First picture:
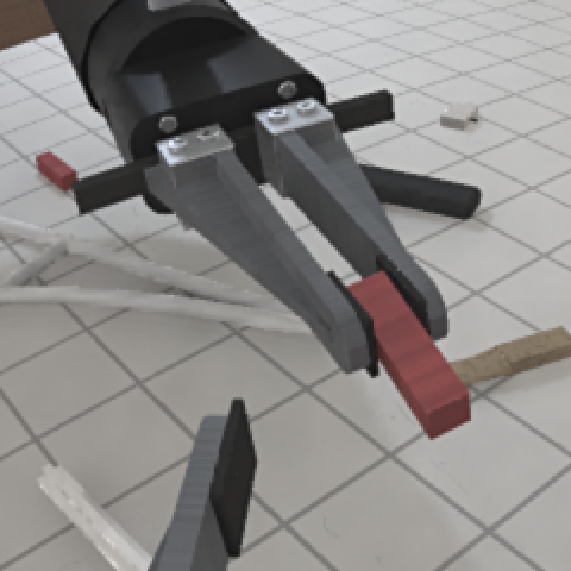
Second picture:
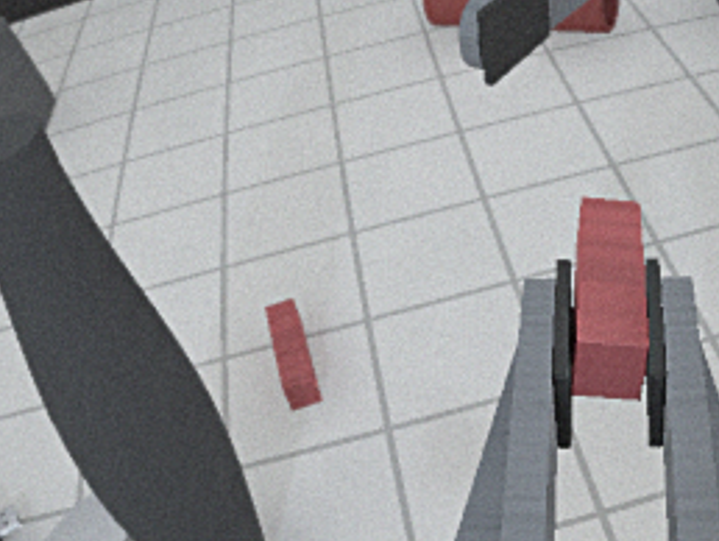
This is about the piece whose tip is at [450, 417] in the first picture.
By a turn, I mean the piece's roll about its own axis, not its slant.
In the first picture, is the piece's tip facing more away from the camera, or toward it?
Toward

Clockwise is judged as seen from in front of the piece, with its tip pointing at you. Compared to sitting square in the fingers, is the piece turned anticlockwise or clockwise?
Anticlockwise

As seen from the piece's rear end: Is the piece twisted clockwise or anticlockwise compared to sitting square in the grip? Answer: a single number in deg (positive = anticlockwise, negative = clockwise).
-7
